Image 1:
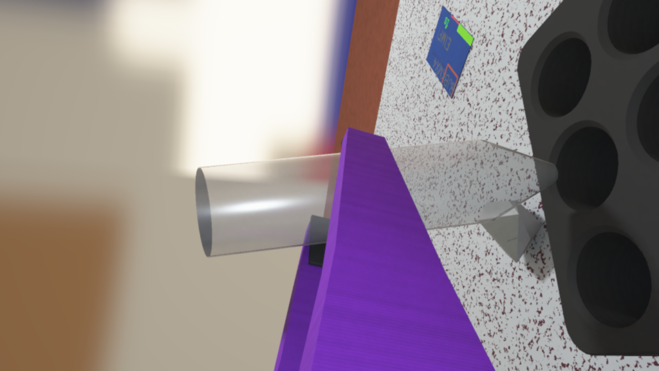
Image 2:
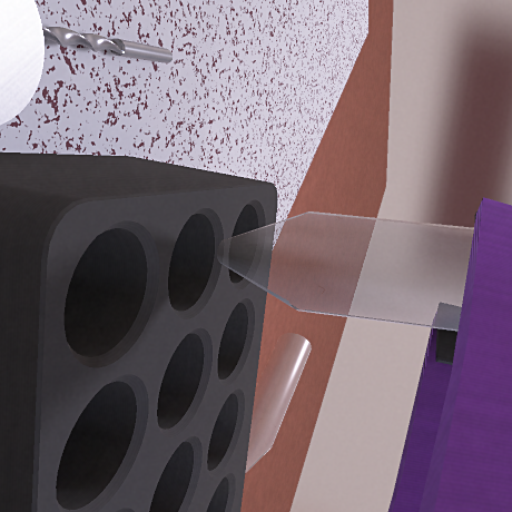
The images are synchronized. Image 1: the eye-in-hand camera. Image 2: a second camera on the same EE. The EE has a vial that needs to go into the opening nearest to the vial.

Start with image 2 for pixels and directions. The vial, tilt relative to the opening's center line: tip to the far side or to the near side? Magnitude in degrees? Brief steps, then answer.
If it were straight, the vial would be seen about 68° from end-on
It's seen about 58° from end-on
Its tail end leans 68 - 58 = 10° to the near side, so its tip points to the far side
=> far side, 10°

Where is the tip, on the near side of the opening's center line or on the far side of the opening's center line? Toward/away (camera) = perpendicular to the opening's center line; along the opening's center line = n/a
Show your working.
Image 2: tip at [224, 251], opening at [198, 263]
Image 1: tip at [551, 173], opening at [578, 168]
Let g be the gap along the axis, d the offset away from image 2's camera, and s the offset downward in image 2
s ≈ -4.7 mm
In image 2 it looks 5.9 mm out along the axis: 0.92 g + 0.4 d + 0.01 s = 5.9
In image 1 it looks 2.5 mm across the axis (down is positive): -0.97 d - 0.23 s = 2.5
Solving: g = 7.1 mm, d = -1.5 mm
=> near side

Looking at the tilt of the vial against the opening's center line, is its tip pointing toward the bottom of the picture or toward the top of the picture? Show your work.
Tip at [224, 251]
50 mm back along its center line: [388, 270]
If it were straight, that would be at [392, 282]
The difference has a component of 10.0 px toward the top of the picture
At about 3.46 px/mm, that's 10.0 / 3.46 = 2.9 mm
Its tail end leans asin(2.9 / 50) = 3° that way, so its tip points toward the bottom of the picture
=> down
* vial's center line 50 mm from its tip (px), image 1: [414, 188]
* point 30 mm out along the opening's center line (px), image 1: [498, 161]
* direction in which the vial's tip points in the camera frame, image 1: [0.99, -0.11, 0.13]
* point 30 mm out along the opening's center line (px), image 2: [299, 281]
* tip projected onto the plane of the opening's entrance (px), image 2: [200, 247]
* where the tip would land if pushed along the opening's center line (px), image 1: [569, 174]
